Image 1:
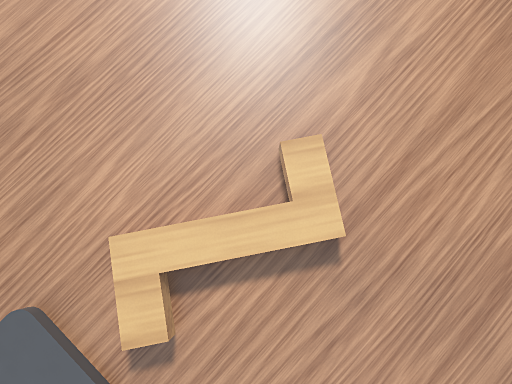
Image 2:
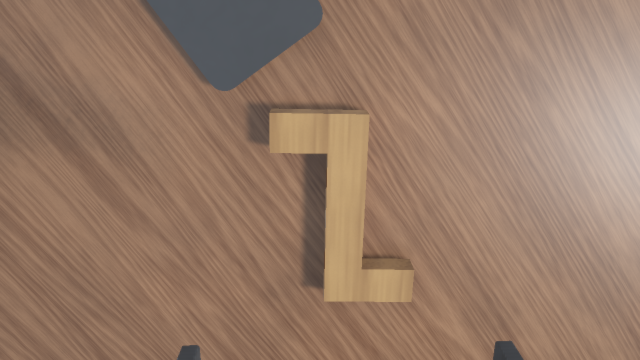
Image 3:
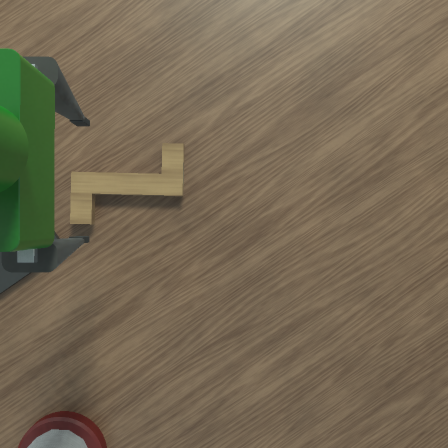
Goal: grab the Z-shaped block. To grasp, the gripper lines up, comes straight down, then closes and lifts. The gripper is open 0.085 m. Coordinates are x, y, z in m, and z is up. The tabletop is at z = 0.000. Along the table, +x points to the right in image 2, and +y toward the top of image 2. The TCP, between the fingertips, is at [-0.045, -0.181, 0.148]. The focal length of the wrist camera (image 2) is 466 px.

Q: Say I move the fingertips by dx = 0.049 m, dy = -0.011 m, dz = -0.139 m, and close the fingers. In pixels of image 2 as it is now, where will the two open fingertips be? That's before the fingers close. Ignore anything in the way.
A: [339, 212] and [484, 211]

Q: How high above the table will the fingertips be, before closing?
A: 0.009 m

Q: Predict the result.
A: A finger hits the Z-shaped block on the way in.

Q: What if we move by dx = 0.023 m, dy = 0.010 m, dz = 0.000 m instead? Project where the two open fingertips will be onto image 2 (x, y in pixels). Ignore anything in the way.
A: [280, 327] and [577, 323]

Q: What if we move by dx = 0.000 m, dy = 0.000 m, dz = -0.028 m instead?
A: [219, 304] and [463, 301]

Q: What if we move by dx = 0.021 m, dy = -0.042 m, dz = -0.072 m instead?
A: [287, 329] and [468, 327]
